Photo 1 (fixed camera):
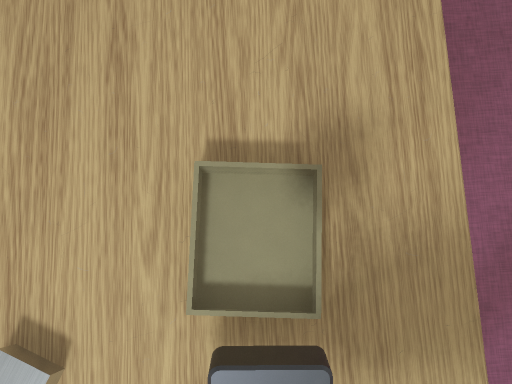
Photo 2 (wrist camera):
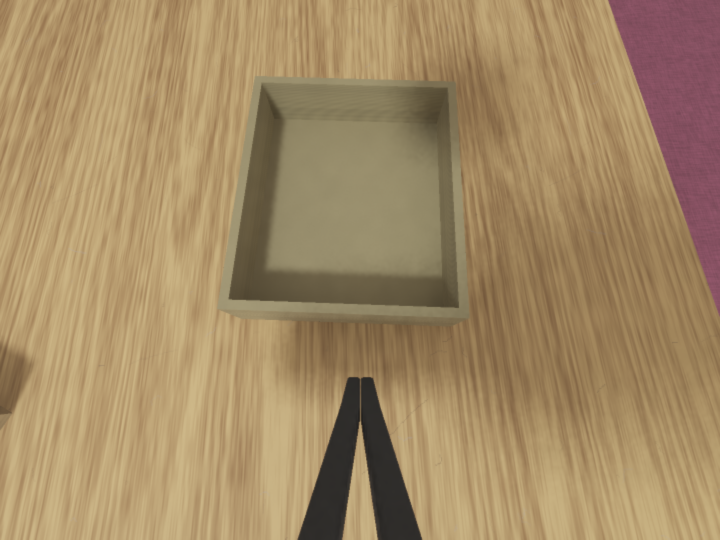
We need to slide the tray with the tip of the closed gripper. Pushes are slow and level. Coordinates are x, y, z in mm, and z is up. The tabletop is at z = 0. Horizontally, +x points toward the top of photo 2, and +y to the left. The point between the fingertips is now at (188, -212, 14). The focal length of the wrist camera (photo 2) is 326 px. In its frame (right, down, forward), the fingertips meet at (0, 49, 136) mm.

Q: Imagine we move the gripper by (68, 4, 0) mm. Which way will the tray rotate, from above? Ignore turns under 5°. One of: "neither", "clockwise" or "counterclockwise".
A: neither

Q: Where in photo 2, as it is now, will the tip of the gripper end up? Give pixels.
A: (351, 235)
